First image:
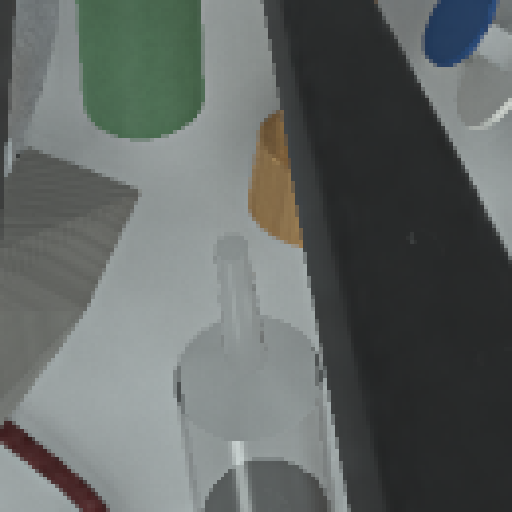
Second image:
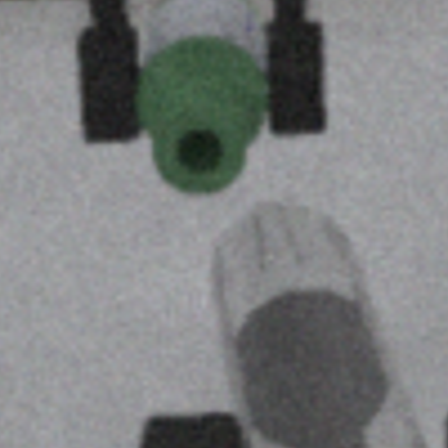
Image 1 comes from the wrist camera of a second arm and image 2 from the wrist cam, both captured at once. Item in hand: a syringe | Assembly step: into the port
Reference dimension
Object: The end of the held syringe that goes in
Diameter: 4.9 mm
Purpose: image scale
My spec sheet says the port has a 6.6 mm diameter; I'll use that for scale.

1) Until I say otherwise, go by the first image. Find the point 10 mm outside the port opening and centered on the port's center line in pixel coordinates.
[147, 172]

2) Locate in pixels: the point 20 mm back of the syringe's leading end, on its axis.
[249, 382]

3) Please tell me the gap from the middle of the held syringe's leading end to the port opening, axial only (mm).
22.1

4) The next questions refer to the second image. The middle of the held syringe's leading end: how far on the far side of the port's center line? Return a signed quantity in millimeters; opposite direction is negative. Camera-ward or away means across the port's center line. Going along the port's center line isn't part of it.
+0.8

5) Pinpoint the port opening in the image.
[199, 151]

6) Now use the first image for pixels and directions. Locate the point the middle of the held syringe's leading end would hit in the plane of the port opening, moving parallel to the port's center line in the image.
[226, 84]

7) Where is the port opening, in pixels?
[143, 96]

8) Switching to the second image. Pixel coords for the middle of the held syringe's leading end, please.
[268, 214]

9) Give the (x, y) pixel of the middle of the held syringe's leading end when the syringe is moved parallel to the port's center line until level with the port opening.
[265, 157]

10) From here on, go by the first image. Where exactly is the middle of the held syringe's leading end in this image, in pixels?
[231, 247]

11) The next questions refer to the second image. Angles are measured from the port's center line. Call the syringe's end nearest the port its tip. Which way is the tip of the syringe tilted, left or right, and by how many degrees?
Left, 4 degrees

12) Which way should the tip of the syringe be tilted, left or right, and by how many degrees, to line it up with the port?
Right, 4 degrees

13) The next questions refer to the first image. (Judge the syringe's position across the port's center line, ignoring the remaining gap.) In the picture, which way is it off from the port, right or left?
right
